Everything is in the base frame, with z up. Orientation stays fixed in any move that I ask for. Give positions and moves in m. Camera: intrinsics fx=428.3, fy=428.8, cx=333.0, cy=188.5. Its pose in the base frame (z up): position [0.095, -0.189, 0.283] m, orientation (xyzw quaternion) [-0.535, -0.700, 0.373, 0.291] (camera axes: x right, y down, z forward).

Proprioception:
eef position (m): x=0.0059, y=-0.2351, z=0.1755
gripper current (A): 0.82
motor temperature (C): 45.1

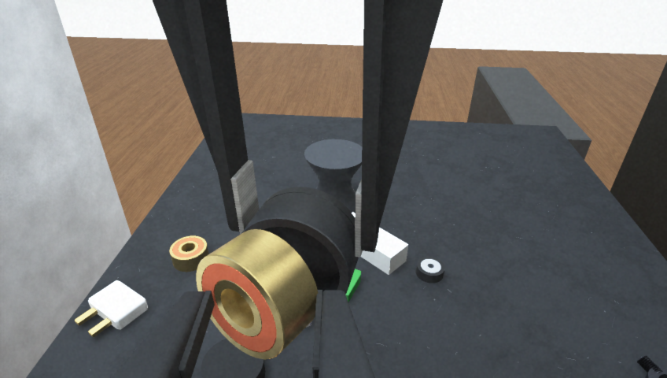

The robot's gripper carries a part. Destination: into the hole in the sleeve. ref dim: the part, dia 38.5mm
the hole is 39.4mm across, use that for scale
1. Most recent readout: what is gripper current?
0.82 A
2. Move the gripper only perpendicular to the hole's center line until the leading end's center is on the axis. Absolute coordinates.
x=0.0064, y=-0.2352, z=0.1663
